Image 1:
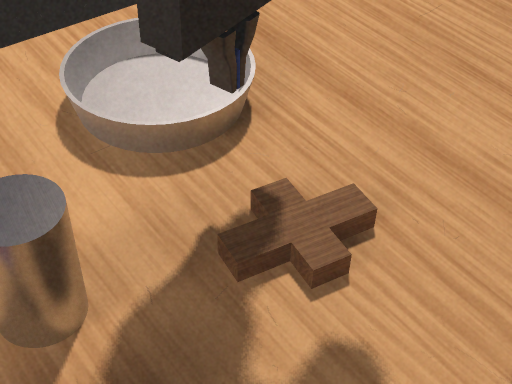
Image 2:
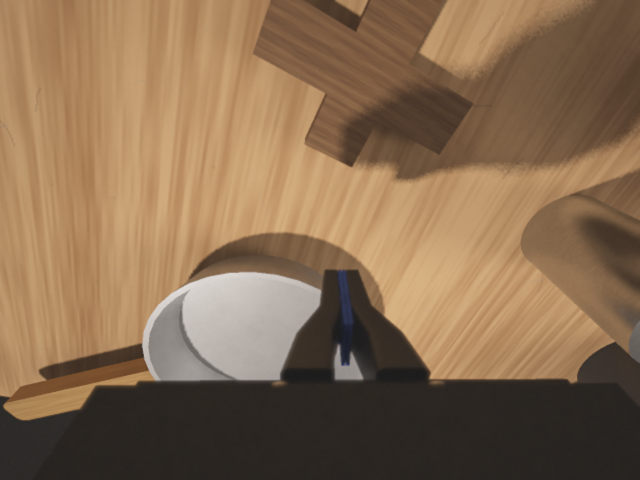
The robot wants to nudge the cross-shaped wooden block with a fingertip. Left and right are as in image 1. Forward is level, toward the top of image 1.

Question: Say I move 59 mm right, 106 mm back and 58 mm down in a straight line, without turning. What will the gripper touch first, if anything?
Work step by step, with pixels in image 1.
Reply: Path of the gripper's tip: (227, 83) to (329, 281)
Height above the table: 84 mm to 25 mm
Nothing is in the way.
Answer: Nothing
